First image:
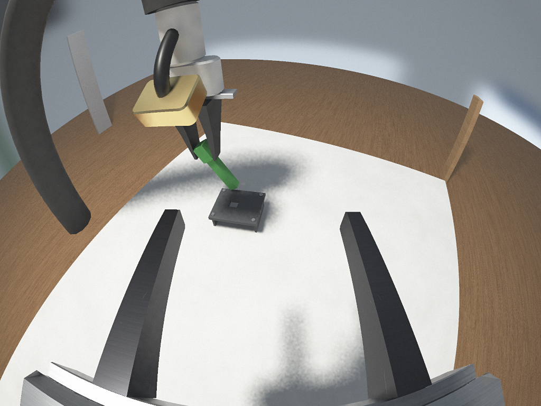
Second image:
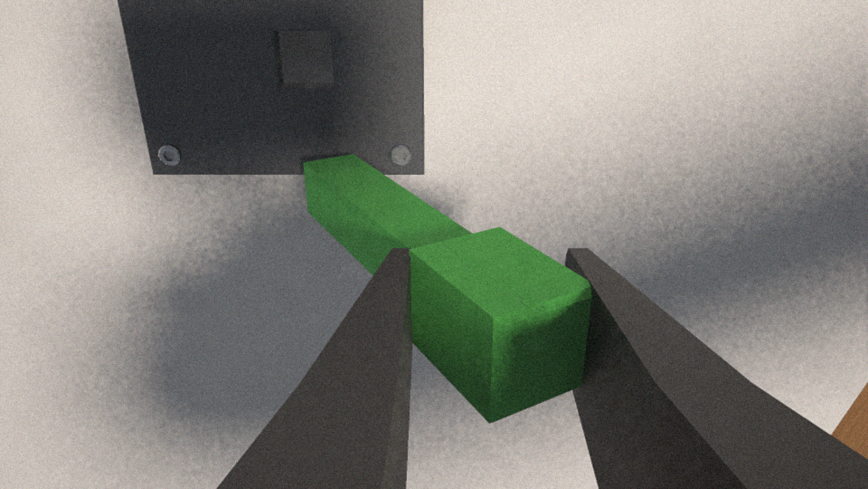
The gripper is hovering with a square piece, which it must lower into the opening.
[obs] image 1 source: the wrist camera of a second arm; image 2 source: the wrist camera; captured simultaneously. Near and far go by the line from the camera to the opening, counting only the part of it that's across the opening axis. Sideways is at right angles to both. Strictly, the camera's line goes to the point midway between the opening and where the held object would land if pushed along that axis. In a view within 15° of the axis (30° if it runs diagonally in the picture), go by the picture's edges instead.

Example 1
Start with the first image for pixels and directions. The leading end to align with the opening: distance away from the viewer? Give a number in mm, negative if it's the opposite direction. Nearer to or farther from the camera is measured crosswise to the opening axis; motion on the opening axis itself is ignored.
-26.3

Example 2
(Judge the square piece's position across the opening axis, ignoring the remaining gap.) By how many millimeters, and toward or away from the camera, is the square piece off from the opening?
26.3 mm away from the camera.

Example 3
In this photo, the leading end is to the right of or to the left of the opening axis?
Right

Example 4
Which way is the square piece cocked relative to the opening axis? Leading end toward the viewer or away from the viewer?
Toward

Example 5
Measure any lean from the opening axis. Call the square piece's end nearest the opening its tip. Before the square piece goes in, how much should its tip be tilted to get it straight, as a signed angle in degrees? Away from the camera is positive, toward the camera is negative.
+12°

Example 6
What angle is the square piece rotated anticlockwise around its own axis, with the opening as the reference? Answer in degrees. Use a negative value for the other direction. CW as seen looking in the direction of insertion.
0

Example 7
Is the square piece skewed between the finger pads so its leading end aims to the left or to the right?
Right

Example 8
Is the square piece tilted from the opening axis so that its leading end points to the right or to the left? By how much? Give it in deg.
27 degrees right

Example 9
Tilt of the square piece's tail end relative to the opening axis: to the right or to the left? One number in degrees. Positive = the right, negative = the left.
-27

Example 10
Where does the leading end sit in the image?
(235, 186)

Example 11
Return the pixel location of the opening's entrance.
(233, 203)

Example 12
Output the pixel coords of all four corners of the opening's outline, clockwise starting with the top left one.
(230, 199), (239, 200), (236, 207), (227, 206)

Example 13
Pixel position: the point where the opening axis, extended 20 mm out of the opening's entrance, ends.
(231, 192)

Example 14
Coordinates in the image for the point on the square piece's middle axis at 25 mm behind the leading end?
(224, 174)

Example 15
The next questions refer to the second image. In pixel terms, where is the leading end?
(329, 182)

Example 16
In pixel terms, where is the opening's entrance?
(304, 60)

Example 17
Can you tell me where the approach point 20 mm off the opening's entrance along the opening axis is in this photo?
(285, 80)

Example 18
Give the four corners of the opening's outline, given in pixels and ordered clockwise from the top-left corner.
(272, 31), (330, 31), (333, 88), (279, 88)

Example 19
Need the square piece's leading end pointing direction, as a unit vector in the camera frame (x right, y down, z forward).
[-0.49, -0.37, 0.79]

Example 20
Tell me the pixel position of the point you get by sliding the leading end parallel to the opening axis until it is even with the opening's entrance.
(332, 172)

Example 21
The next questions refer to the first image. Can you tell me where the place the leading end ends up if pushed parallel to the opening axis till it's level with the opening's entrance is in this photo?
(235, 189)
